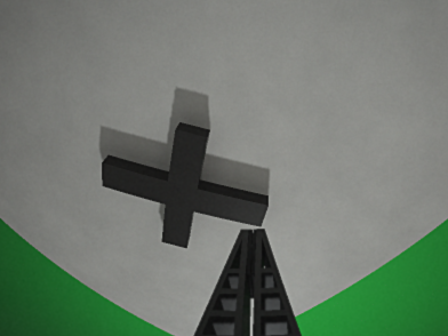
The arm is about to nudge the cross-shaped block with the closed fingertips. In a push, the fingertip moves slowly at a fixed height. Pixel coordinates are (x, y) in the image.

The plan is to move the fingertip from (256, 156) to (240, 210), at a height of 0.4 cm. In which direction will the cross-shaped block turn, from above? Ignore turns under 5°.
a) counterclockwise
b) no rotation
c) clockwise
c

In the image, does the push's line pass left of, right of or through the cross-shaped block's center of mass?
Right of it

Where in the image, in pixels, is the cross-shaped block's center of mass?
(182, 192)

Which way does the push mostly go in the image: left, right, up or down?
down
